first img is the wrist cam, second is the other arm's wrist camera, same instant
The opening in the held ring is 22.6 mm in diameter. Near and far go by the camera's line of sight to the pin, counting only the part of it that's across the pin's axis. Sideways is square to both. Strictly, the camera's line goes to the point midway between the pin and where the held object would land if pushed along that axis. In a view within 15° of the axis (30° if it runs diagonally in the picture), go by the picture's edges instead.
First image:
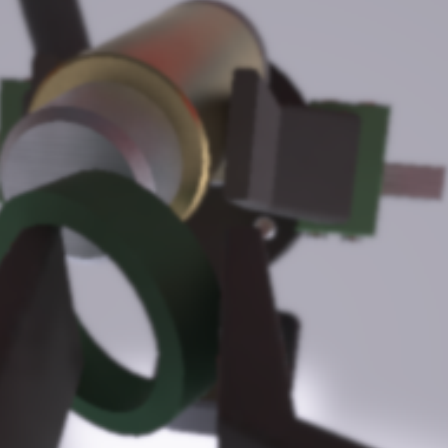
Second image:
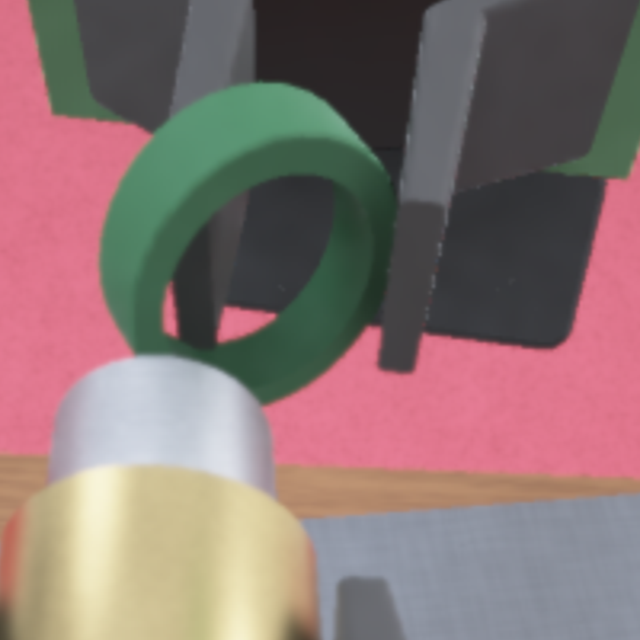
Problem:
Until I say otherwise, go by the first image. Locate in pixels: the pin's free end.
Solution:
(72, 194)
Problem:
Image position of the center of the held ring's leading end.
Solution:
(128, 293)
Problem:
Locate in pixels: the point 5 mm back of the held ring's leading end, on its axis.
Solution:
(97, 312)
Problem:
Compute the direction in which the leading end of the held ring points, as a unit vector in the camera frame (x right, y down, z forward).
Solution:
[0.58, -0.46, 0.67]
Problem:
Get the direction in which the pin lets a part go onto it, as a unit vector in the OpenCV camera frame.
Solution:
[0.18, -0.55, 0.82]
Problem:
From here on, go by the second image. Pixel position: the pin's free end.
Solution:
(164, 435)
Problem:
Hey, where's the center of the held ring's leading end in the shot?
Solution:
(271, 292)
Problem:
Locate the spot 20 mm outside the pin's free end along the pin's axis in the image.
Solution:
(168, 297)
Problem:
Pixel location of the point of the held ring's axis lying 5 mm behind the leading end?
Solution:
(248, 261)
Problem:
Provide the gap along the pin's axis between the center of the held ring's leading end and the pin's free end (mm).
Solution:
11.8 mm
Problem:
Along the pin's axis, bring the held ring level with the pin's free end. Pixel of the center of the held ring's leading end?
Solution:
(276, 378)
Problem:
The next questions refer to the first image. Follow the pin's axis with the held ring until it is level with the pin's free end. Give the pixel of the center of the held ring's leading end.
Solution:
(156, 250)
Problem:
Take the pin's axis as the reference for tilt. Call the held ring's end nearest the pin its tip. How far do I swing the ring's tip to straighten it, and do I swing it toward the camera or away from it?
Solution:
17°, away from the camera
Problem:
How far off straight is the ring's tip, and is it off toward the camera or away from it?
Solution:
17°, toward the camera
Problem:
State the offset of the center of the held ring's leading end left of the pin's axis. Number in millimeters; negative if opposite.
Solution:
-12.5
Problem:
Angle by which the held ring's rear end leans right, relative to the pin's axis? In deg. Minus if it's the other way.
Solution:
-18
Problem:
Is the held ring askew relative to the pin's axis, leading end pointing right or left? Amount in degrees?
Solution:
right, 18°
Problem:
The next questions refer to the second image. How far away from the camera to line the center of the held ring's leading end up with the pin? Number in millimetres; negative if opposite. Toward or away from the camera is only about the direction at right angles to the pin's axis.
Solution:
7.0
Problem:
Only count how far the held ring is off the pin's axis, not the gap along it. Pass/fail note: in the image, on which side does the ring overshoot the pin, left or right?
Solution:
Right
